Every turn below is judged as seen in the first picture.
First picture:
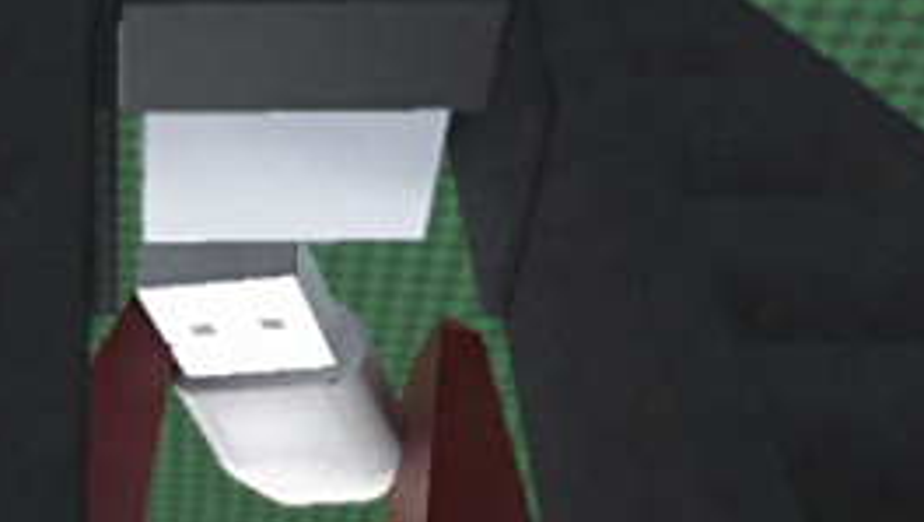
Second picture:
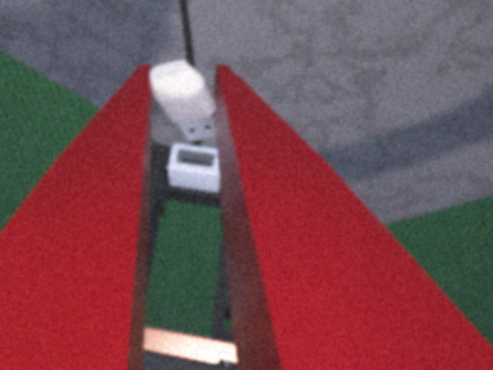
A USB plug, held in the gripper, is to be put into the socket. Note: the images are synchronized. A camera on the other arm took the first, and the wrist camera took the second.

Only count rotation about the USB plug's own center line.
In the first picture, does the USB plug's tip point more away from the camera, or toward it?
toward
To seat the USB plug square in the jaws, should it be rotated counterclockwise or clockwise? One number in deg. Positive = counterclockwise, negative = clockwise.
-4
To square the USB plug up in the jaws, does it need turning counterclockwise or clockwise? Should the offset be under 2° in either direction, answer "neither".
clockwise
